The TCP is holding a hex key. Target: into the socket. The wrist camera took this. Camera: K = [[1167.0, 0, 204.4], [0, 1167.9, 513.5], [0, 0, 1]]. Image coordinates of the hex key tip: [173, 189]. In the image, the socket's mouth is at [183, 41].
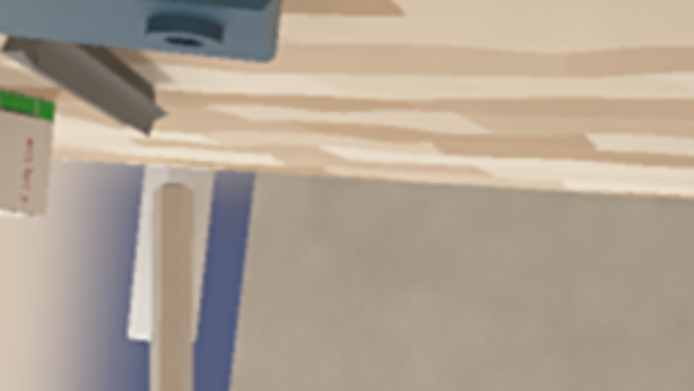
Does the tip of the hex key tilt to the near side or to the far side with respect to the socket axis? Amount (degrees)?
Far side, 17°

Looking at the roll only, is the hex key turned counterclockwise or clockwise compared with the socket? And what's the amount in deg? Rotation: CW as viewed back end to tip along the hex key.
Hard to tell from this view: probably between 18° clockwise and 13° counterclockwise. A closer look or another angle would help.

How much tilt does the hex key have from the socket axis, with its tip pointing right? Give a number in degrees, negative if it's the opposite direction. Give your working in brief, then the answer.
Tip at [173, 189]
20 mm back along its center line: [171, 331]
If it were straight, that would be at [157, 335]
The difference has a component of 13.6 px right
At about 7.25 px/mm, that's 13.6 / 7.25 = 1.9 mm
Its back end leans asin(1.9 / 20) = 5° that way, so its tip points left
Answer: -5
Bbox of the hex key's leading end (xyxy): [153, 182, 192, 196]
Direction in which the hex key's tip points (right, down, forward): [0.00, -0.99, 0.11]
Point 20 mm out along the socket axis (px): [167, 194]
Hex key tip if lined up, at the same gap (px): [168, 188]
